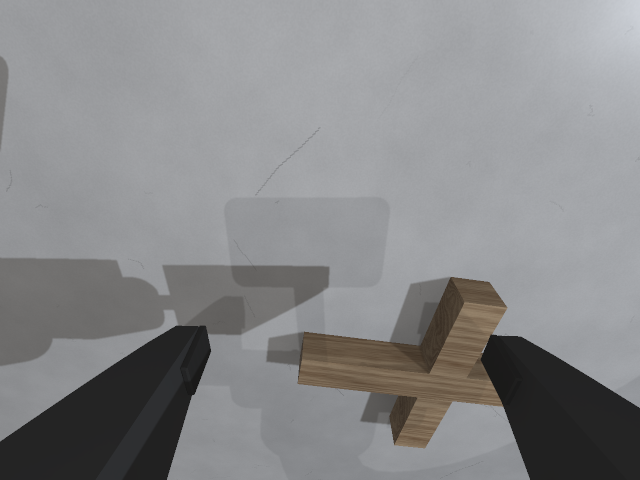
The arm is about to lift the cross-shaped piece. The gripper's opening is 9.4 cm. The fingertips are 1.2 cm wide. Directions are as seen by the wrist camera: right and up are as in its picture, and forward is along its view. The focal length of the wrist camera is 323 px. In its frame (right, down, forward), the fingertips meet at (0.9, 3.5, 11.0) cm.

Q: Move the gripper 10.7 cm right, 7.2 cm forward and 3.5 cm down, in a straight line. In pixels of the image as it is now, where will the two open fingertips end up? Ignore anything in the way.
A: (442, 361) and (609, 366)

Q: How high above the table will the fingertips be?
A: 1.2 cm

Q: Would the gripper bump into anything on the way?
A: Yes
